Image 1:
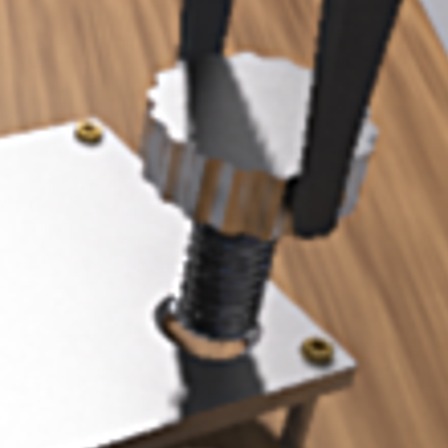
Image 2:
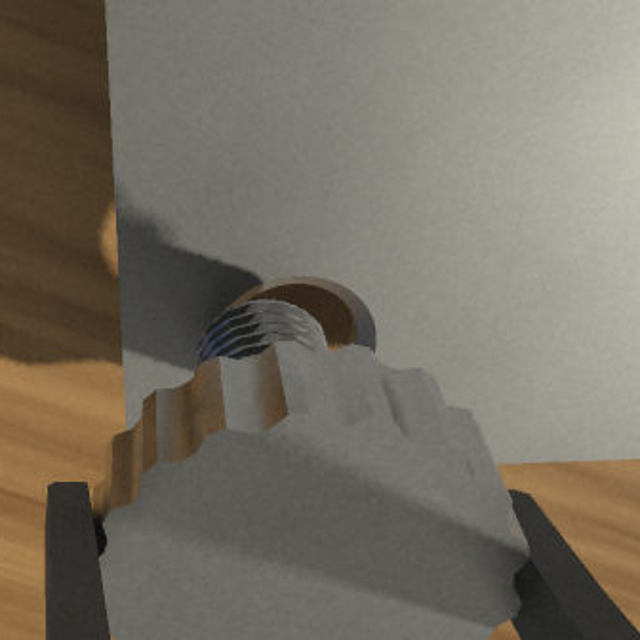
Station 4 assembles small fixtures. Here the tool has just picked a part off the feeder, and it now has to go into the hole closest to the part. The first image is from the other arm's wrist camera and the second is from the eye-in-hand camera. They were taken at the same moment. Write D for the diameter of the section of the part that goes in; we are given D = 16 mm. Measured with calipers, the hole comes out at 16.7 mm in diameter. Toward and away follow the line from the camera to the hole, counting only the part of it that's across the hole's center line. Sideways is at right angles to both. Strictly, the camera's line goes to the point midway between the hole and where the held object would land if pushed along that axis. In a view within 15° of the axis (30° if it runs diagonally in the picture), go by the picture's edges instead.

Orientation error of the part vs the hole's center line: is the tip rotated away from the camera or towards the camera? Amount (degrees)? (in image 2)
away, 1°
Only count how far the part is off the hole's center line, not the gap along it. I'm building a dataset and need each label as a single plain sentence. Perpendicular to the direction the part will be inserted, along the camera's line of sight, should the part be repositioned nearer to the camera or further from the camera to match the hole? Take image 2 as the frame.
It should be repositioned further from the camera.
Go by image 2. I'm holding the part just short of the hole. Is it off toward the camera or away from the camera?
It's off toward the camera.
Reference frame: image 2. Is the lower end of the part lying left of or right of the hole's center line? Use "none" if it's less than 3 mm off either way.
left
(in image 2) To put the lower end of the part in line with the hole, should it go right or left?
right
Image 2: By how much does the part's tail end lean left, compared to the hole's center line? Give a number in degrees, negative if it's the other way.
+1
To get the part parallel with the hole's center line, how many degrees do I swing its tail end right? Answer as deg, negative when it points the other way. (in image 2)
+1
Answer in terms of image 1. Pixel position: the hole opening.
[207, 323]
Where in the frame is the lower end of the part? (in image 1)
[214, 318]
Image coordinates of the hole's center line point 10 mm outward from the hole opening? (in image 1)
[217, 279]
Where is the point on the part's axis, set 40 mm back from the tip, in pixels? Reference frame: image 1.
[258, 131]
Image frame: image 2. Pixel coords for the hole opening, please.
[290, 350]
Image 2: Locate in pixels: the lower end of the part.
[258, 354]
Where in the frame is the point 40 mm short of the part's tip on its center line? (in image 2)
[293, 562]
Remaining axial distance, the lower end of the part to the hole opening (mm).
5.1 mm
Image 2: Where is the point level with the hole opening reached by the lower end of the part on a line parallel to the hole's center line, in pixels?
[254, 334]
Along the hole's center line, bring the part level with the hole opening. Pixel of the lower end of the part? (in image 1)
[209, 340]
